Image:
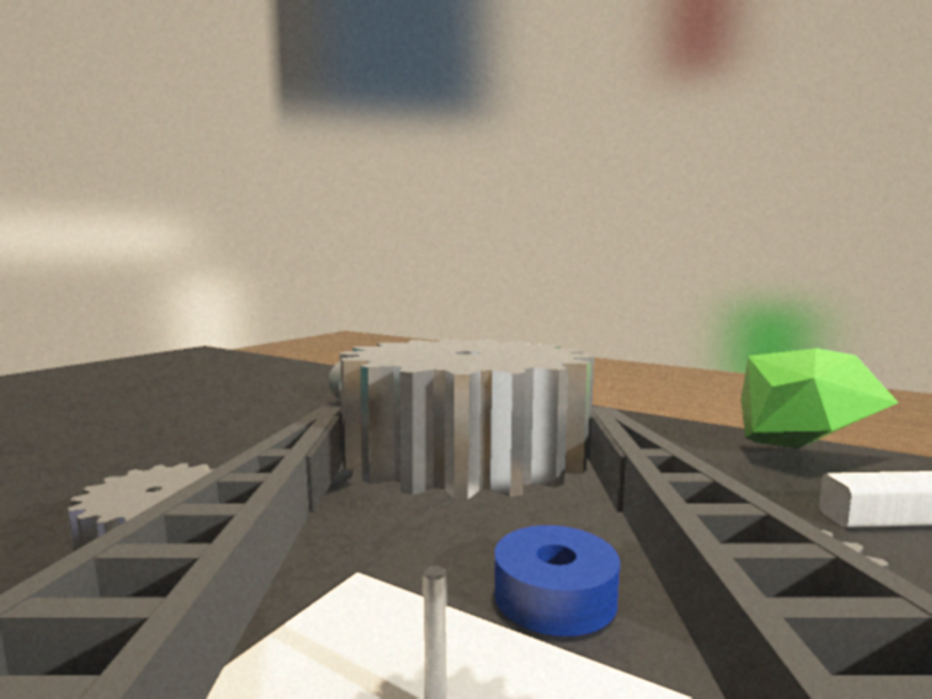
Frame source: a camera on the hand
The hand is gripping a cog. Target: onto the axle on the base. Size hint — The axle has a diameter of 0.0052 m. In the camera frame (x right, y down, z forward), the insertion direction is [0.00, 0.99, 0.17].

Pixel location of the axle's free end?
(434, 570)
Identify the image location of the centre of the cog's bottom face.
(465, 451)
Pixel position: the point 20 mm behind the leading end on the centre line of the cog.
(466, 358)
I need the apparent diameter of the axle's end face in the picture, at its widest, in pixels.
18 px
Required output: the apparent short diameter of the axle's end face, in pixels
10 px
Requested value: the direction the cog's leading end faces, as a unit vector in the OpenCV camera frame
[-0.01, 0.99, 0.13]
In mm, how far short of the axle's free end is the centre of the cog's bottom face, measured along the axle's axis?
26 mm
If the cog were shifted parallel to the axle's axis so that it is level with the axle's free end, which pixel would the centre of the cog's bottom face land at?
(465, 565)
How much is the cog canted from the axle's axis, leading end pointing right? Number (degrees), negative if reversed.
0
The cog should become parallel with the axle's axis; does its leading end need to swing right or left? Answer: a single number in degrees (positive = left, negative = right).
0
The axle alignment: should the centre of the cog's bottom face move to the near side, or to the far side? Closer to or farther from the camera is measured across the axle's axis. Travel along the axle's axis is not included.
near side
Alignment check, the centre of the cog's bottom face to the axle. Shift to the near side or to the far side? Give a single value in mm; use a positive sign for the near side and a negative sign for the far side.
2
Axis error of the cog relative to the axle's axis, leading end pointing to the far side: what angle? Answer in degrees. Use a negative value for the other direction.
-2
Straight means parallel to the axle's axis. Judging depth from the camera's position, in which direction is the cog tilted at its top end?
Away from the camera's position
